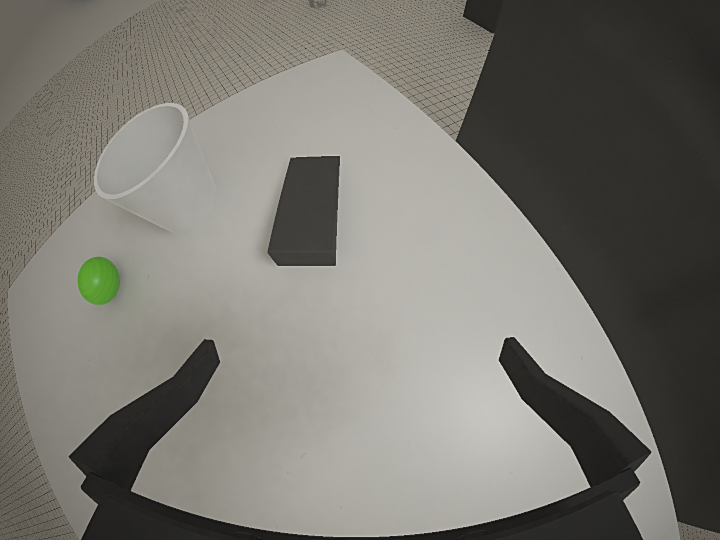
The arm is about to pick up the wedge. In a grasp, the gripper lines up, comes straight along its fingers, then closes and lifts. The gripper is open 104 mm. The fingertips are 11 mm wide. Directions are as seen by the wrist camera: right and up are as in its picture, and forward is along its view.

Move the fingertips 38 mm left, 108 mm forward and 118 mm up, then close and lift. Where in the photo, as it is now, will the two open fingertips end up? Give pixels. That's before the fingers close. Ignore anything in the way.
(243, 156) and (379, 149)

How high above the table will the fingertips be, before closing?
37 mm

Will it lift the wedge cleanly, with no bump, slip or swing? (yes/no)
no
